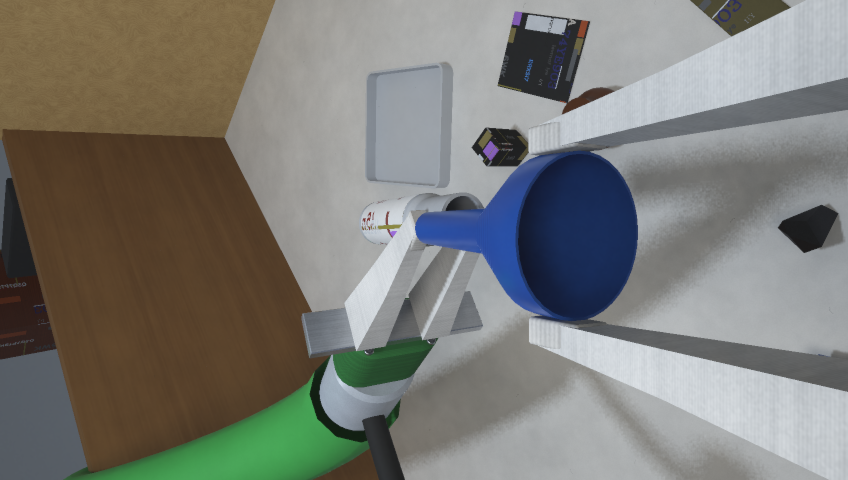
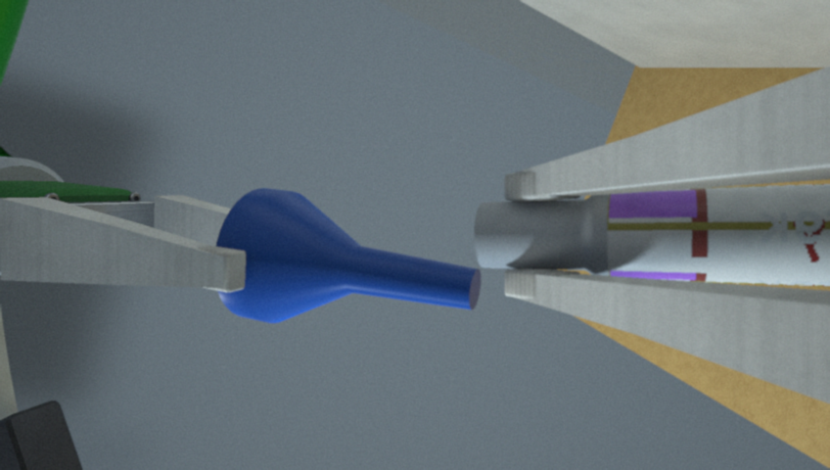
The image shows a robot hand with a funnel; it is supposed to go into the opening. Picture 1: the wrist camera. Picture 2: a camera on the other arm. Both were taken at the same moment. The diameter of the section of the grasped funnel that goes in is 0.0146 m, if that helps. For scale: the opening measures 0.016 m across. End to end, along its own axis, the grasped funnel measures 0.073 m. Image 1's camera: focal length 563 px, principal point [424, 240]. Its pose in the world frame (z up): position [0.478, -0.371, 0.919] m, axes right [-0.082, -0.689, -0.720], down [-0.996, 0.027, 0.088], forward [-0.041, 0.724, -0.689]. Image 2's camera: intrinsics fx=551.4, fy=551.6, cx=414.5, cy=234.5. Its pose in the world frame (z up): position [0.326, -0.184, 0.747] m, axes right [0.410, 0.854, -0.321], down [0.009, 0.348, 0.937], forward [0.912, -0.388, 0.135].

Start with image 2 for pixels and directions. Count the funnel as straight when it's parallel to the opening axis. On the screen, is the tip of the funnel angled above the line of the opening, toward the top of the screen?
No

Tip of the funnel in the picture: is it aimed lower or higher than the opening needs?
lower

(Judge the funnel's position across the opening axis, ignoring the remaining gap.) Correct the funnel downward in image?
No

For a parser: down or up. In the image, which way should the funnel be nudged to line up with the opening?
up

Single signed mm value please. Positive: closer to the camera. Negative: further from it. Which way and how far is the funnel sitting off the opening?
2

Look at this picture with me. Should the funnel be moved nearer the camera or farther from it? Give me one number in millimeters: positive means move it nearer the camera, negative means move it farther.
-2 mm

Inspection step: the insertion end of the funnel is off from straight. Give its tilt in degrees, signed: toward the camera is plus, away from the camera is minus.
-3°

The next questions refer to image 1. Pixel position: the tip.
[429, 228]

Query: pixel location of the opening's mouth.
[463, 217]

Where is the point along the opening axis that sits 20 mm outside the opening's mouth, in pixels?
[490, 215]

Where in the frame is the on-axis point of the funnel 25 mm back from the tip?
[469, 230]

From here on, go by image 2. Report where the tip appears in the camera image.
[475, 289]

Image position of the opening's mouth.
[484, 235]

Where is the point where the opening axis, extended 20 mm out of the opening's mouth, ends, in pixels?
[419, 235]

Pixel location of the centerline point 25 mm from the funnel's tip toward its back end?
[394, 275]

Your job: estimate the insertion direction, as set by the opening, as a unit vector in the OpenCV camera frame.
[0.91, 0.00, -0.41]

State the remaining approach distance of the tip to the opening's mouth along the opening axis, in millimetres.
2 mm

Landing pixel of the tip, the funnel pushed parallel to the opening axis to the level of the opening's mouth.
[481, 289]

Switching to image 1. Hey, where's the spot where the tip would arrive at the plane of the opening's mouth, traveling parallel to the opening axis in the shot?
[427, 228]
